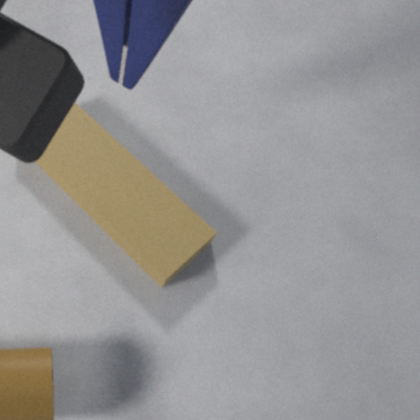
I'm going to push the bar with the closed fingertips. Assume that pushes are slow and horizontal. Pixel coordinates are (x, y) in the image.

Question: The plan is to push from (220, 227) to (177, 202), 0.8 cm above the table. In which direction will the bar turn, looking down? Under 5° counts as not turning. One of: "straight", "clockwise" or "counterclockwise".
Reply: straight
